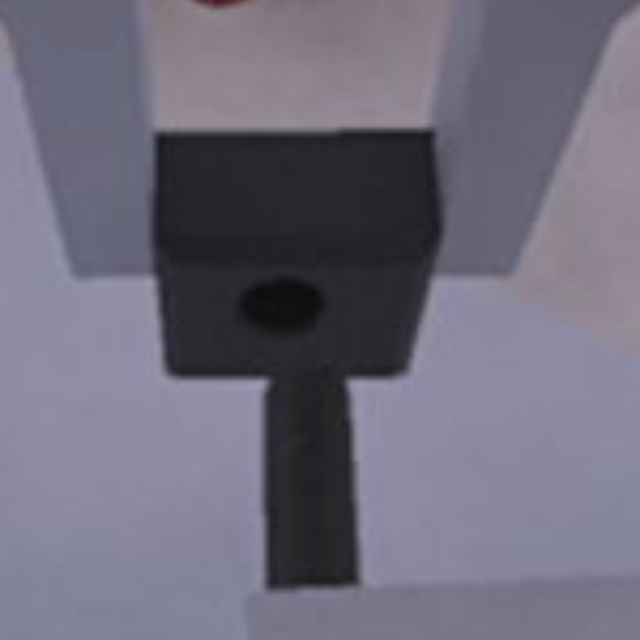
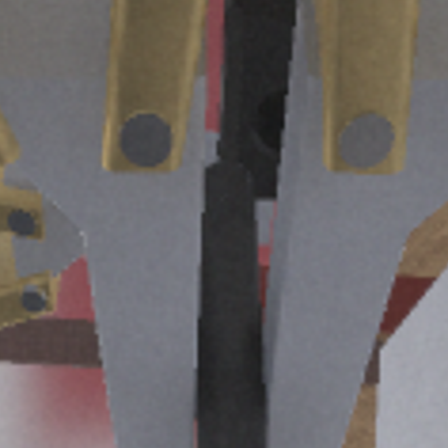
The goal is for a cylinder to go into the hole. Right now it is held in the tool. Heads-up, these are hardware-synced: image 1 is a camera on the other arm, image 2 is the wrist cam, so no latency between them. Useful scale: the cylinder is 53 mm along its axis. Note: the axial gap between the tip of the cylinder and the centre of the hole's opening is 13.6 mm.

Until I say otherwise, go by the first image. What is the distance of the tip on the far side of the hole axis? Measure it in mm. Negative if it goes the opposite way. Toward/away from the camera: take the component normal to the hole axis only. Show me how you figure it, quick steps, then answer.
The first image: tip at (305, 365), hole at (281, 309)
The second image: tip at (224, 175), hole at (286, 124)
Let g be the gap along the axis, d the offset away from the first image's camera, and s the offset to the right in the first image
s ≈ 2.2 mm
In the first image it looks 5.2 mm out along the axis: 0.79 g + 0.61 d - 0.01 s = 5.2
In the second image it looks -8.8 mm across the axis (right is positive): 0.99 d + 0.11 s = -8.8
Solving: g = 13.7 mm, d = -9.1 mm
=> -9.1

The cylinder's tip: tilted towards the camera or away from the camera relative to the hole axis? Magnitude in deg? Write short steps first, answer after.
Tip at (305, 365)
20 mm back along its center line: (312, 558)
If it were straight, that would be at (312, 558)
The difference has a component of 0.0 px away from the camera
At about 4.92 px/mm, that's 0.0 / 4.92 = 0.0 mm
Its rear end leans asin(0.0 / 20) = 0° that way
=> 0°

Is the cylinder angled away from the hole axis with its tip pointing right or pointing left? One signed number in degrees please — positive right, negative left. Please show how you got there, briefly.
Tip at (305, 365)
20 mm back along its center line: (312, 558)
If it were straight, that would be at (312, 558)
The difference has a component of 0.0 px left
At about 11.6 px/mm, that's 0.0 / 11.6 = 0.0 mm
Its rear end leans asin(0.0 / 20) = 0° that way
=> 0

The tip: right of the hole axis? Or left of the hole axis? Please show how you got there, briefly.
Tip at (305, 365), hole at (281, 309)
Gap along the axis ≈ 13.6 mm
Pushed straight in, it lands at (301, 250)
Its miss has a component of 21.5 px right
Scale that way ≈ 9.8 px/mm
Offset = 21.5 / 9.8 = 2.2 mm
=> right

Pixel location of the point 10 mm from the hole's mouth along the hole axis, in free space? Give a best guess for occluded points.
(283, 389)

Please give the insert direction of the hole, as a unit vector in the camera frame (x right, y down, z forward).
[0.00, -0.92, 0.40]

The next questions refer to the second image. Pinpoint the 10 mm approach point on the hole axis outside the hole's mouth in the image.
(290, 170)

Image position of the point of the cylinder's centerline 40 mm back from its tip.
(229, 396)

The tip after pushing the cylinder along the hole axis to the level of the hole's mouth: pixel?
(222, 113)

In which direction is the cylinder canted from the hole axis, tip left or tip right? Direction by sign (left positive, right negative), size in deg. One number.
0
